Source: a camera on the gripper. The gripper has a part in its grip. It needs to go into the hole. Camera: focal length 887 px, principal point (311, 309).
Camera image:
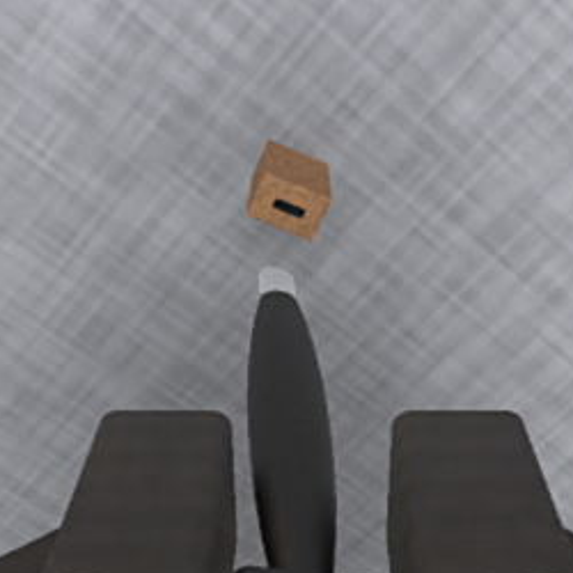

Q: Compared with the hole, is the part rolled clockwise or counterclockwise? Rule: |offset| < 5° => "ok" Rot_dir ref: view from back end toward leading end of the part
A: counterclockwise
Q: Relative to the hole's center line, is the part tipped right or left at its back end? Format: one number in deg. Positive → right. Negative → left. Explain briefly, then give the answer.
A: Leading end at (276, 269)
30 mm back along its center line: (290, 439)
If it were straight, that would be at (268, 433)
The difference has a component of 21.8 px right
At about 13.09 px/mm, that's 21.8 / 13.09 = 1.7 mm
Its back end leans asin(1.7 / 30) = 3° that way, so its leading end points left
Answer: 3
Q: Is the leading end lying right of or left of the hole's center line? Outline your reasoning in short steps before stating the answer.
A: Leading end at (276, 269), hole at (288, 208)
Gap along the axis ≈ 19.9 mm
Pushed straight in, it lands at (278, 204)
Its miss has a component of 10.1 px left
Scale that way ≈ 7.91 px/mm
Offset = 10.1 / 7.91 = 1.3 mm
Answer: left
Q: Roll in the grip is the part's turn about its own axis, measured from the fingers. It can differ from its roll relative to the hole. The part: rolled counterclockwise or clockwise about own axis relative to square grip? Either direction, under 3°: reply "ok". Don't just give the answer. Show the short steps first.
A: Across its leading end, its midline runs from (266, 267) to (285, 271)
Square in the fingers, that would run from (266, 270) to (285, 269)
So it's rolled about 14° clockwise
Answer: clockwise
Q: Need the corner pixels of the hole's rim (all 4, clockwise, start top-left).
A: (276, 198), (305, 210), (301, 218), (272, 206)
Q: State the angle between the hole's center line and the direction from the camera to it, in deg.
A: 21°
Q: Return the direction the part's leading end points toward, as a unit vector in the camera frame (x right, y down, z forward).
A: [-0.07, -0.47, 0.88]
